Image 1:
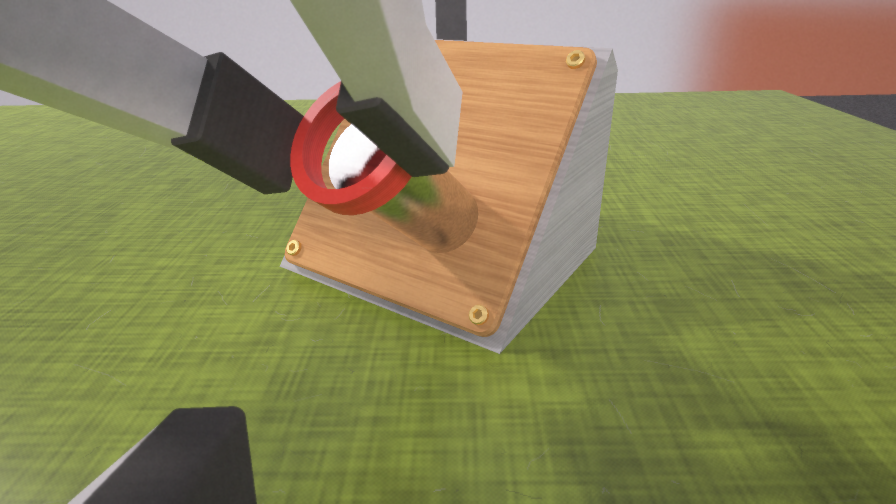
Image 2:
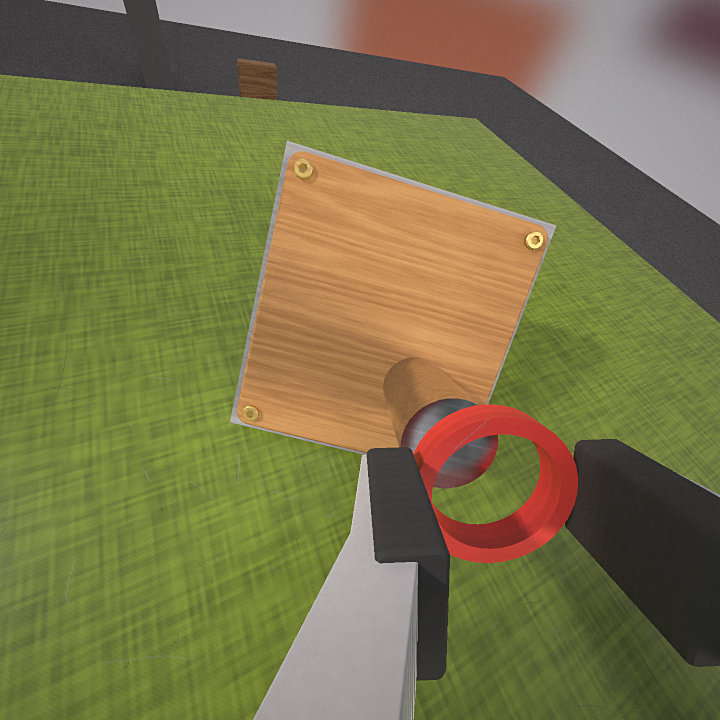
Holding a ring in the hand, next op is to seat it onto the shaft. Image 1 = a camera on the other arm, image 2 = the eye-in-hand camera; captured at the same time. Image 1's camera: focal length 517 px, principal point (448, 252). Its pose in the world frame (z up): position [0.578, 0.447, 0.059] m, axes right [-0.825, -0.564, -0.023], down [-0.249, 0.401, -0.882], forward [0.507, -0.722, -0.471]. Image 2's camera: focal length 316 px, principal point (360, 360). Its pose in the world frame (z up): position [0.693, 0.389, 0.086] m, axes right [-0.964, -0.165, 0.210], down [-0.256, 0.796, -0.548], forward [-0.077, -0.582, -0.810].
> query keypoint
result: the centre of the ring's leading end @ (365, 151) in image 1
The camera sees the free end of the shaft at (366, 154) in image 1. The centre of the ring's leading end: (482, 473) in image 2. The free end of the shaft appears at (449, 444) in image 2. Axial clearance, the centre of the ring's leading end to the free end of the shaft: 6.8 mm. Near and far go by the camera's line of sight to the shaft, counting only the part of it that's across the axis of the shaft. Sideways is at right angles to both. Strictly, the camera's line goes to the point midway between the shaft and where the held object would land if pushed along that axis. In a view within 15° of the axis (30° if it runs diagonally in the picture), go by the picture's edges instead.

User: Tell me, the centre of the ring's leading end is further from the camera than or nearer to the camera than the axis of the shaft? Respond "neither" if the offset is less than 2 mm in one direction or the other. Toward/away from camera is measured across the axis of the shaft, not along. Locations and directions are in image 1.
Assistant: Nearer

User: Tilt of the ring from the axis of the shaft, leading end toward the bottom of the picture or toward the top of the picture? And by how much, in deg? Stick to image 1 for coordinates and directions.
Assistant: 0°
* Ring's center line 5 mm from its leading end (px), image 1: (352, 140)
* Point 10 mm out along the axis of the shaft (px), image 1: (341, 133)
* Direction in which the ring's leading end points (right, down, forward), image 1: [0.43, 0.30, 0.85]
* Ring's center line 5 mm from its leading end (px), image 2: (492, 488)
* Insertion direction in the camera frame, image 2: [-0.02, -0.22, 0.98]
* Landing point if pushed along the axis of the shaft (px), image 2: (470, 457)
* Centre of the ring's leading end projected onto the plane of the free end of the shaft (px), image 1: (381, 164)

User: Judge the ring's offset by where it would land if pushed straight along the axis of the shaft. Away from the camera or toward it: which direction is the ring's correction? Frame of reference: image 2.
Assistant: Toward the camera.

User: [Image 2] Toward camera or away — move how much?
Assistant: 5 mm toward the camera.
